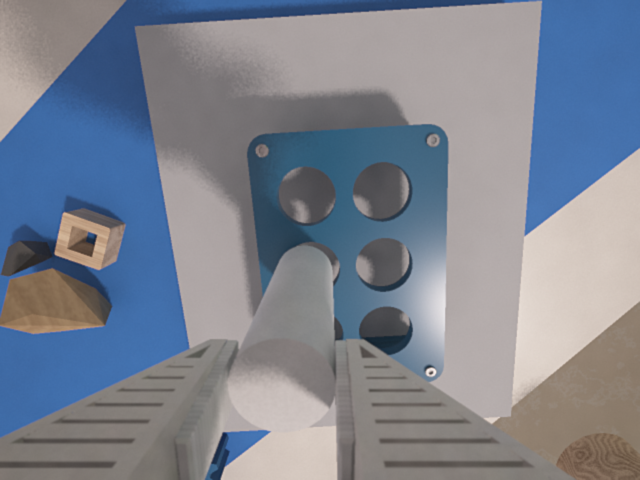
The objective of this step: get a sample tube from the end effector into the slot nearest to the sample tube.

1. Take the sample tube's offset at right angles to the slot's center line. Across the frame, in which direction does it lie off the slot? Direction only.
left
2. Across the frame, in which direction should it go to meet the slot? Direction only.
right
